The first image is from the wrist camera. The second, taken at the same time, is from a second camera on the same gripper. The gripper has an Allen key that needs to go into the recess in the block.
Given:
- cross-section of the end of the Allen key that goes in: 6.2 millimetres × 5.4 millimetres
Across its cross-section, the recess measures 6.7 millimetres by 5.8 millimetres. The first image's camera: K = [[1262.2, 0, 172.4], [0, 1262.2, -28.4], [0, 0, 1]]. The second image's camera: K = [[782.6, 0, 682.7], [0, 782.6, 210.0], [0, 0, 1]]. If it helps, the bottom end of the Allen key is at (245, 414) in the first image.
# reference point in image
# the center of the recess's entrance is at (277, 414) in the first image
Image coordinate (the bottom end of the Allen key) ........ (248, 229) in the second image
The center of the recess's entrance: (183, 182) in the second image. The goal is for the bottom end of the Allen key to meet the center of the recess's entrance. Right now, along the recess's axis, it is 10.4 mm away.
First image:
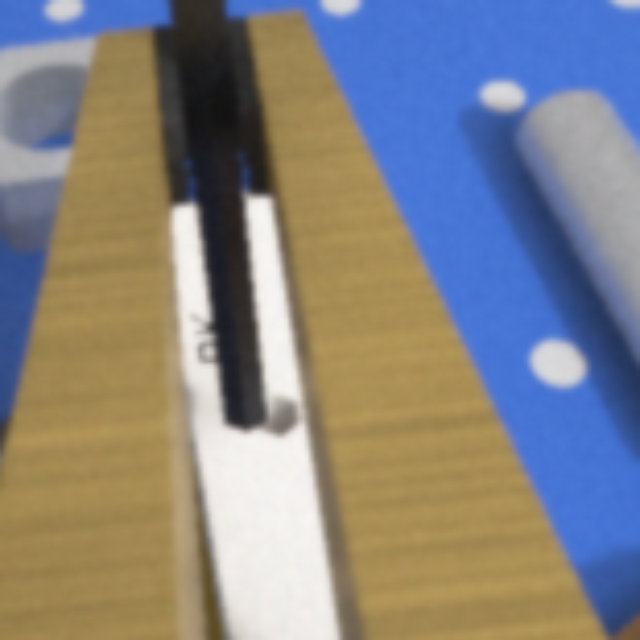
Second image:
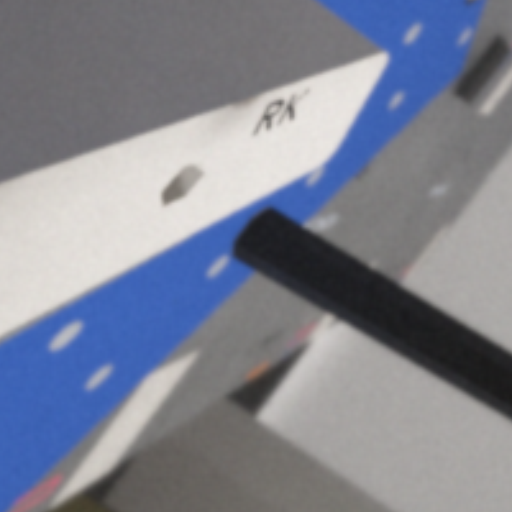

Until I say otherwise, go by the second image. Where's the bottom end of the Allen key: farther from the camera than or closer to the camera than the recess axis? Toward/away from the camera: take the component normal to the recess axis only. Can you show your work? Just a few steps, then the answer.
The second image: leading end at (248, 229), recess at (183, 182)
The first image: leading end at (245, 414), recess at (277, 414)
Let g be the gap along the axis, d the offset away from the second image's camera, and s the offset downward in the second image
s ≈ 0.1 mm
In the second image it looks 7.2 mm out along the axis: 0.94 g + 0.35 d = 7.2
In the first image it looks 0.2 mm out along the axis: 0.54 g + 0.72 d - 0.44 s = 0.2
Solving: g = 10.5 mm, d = -7.5 mm
Answer: closer

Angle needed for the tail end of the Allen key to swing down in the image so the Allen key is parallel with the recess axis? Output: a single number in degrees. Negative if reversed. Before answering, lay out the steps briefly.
Leading end at (248, 229)
30 mm back along its center line: (501, 380)
If it were straight, that would be at (490, 400)
The difference has a component of 22.4 px up in the image
At about 9.81 px/mm, that's 22.4 / 9.81 = 2.3 mm
Its tail end leans asin(2.3 / 30) = 4° that way, so its leading end points down in the image
Answer: +4

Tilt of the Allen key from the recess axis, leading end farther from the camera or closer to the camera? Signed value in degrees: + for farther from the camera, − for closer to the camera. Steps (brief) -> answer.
If it were straight, the Allen key would be seen about 74° from end-on
It's seen about 78° from end-on
Its tail end leans 78 - 74 = 4° farther from the camera, so its leading end points closer to the camera
Answer: -4
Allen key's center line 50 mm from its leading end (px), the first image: (206, 78)
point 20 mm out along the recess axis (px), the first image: (271, 318)
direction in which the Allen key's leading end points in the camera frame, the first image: [0.11, 0.84, 0.53]
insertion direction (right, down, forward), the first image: [0.08, 0.78, 0.61]
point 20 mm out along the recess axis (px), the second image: (338, 291)
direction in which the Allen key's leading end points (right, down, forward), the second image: [-0.81, -0.55, -0.20]
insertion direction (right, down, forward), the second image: [-0.79, -0.60, -0.11]
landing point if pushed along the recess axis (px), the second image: (159, 166)
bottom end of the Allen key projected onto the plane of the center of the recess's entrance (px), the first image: (249, 462)

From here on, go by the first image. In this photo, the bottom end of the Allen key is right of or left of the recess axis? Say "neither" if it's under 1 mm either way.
left

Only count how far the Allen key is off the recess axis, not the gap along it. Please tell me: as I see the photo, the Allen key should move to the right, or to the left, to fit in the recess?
To the right
